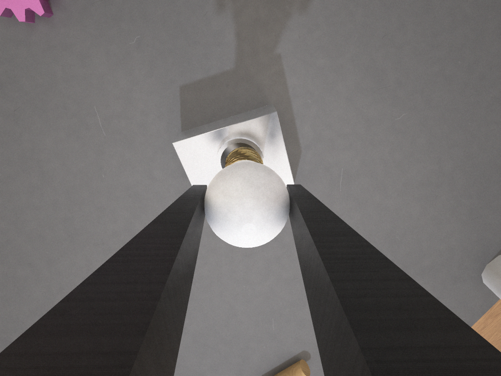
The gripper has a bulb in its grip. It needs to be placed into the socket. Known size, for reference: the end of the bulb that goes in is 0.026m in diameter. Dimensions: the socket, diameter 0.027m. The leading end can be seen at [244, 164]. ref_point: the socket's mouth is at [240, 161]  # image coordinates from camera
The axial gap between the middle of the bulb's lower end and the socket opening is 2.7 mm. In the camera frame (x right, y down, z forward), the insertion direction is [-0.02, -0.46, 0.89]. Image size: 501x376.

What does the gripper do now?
Shift the bulb 2.8 mm to the left and 0.8 mm toward the viewer. Then slide it straight in.
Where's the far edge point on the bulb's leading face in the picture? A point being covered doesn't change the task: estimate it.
[243, 179]
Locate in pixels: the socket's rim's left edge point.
[220, 161]
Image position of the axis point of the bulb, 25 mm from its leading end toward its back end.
[245, 179]
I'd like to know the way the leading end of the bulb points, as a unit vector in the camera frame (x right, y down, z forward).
[-0.05, -0.45, 0.89]
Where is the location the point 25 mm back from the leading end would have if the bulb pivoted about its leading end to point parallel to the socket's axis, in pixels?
[244, 180]
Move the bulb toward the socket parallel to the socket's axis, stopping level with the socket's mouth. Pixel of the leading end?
[244, 162]
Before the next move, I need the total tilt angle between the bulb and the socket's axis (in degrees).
2
